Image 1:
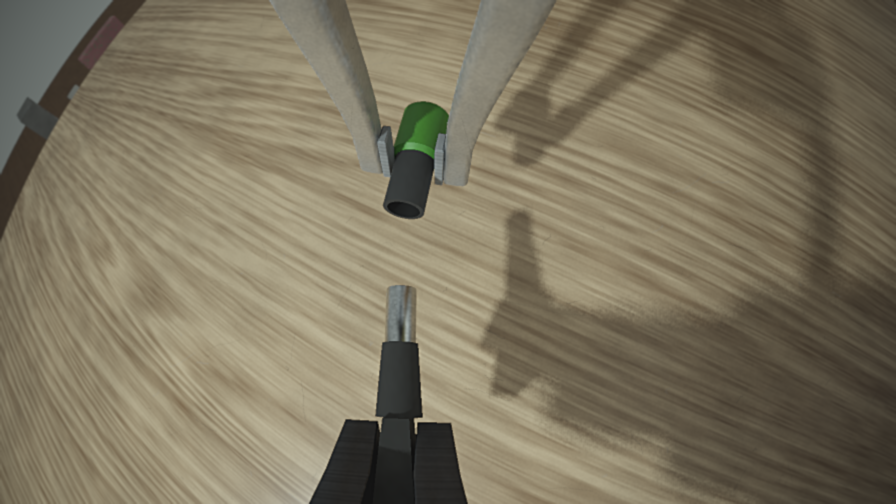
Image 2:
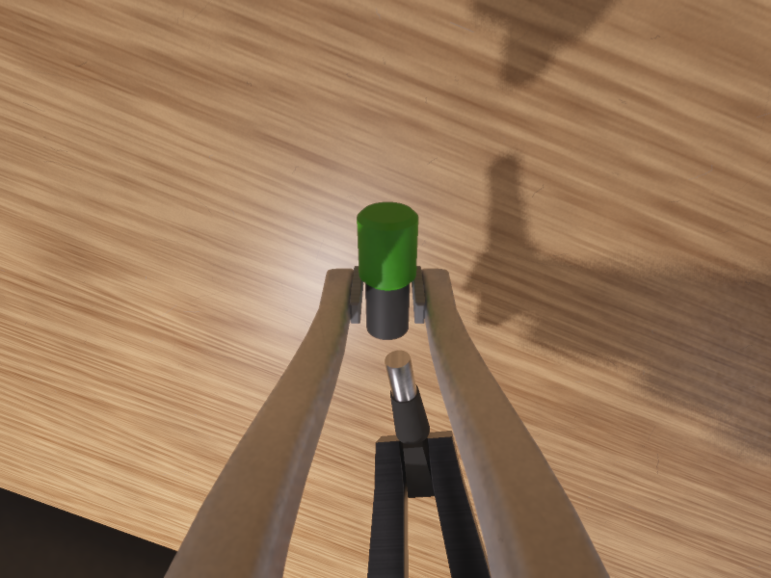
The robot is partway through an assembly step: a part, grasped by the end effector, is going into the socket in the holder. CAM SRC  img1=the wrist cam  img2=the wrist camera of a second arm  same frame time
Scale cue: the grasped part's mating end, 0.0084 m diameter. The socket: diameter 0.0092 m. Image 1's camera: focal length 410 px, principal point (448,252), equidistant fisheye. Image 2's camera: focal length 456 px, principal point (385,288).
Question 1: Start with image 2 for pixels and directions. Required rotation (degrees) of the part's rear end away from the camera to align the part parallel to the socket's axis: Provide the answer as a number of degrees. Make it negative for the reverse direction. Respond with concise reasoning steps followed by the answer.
Tip at (397,358)
50 mm back along its center line: (418,456)
If it were straight, that would be at (395,458)
The difference has a component of 1.5 px further from the camera
At about 2.29 px/mm, that's 1.5 / 2.29 = 0.7 mm
Its rear end leans asin(0.7 / 50) = 1° that way, so its tip points nearer to the camera
Final answer: -1

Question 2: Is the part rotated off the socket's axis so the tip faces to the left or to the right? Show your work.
Tip at (397,358)
50 mm back along its center line: (418,456)
If it were straight, that would be at (395,458)
The difference has a component of 22.6 px to the right
At about 2.67 px/mm, that's 22.6 / 2.67 = 8.5 mm
Its rear end leans asin(8.5 / 50) = 10° that way, so its tip points to the left
Final answer: left

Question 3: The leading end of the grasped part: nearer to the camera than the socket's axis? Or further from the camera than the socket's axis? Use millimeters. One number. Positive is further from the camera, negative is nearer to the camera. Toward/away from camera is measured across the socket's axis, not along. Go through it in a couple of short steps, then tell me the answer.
Image 2: tip at (397,358), socket at (387,326)
Image 1: tip at (401,288), socket at (403,209)
Let g be the gap along the axis, d the offset away from image 2's camera, and s the offset to the right in image 2
s ≈ 3.0 mm
In image 2 it looks 10.1 mm out along the axis: 0.78 g - 0.62 d + 0.01 s = 10.1
In image 1 it looks 21.1 mm out along the axis: 0.91 g + 0.41 d - 0.08 s = 21.1
Solving: g = 19.6 mm, d = 8.5 mm
Final answer: 8.5
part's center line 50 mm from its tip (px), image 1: (398,473)
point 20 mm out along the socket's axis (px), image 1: (387,279)
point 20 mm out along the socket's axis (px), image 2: (387,379)
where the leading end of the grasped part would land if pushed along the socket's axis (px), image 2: (398,308)
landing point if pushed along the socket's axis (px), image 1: (415,224)

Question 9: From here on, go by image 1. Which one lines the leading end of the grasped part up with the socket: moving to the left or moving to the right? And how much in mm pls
left, 4.3 mm

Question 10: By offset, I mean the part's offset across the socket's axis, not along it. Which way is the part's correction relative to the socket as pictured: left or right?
Left
